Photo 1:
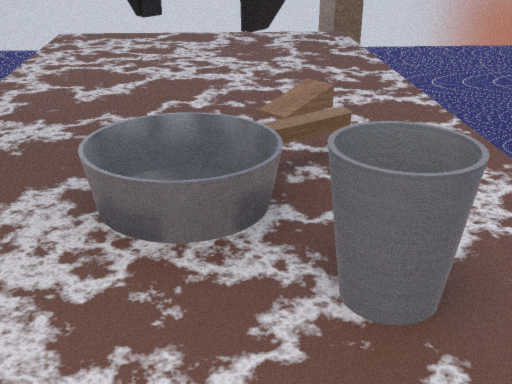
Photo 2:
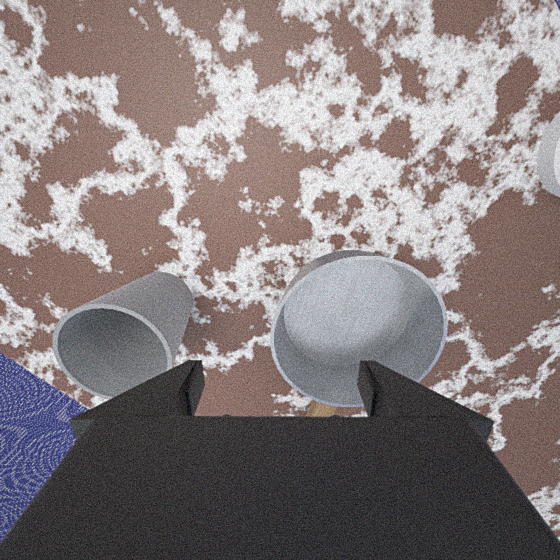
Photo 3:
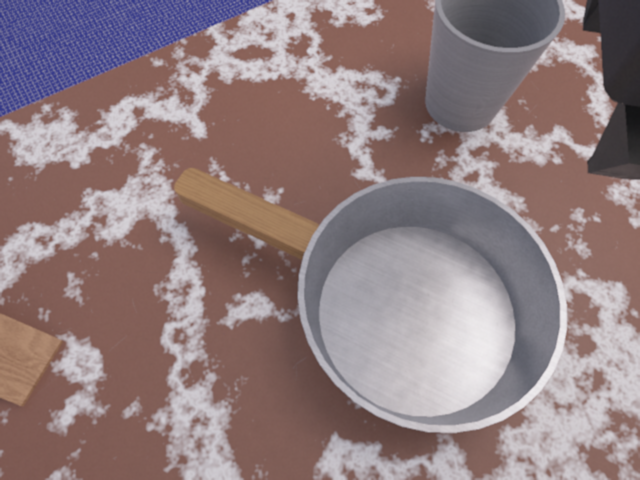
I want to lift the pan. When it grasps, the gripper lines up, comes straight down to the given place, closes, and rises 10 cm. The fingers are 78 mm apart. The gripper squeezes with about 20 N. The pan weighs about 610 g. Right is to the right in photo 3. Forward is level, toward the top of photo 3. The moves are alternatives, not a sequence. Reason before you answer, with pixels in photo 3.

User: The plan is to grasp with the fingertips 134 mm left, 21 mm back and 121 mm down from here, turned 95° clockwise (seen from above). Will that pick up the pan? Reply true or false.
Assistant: Open fingertips: (256, 229) and (369, 259)
Their height above the table: 36 mm
Way in: a finger hits the pan at (255, 210).
Answer: false

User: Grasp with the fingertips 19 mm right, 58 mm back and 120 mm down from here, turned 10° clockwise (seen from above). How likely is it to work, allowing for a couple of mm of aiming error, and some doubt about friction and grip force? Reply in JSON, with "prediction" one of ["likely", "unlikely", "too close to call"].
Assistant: Open fingertips: (543, 355) and (564, 244)
Their height above the table: 37 mm
Way in: a finger hits the pan at (559, 354).
Answer: {"prediction": "unlikely"}

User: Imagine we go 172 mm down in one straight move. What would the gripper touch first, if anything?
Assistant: Path of the gripper's tip: (601, 94) to (486, 247)
Height above the table: 157 mm to -15 mm
After 150 mm, the body of the gripper hits the pan at (527, 227).
Answer: The pan
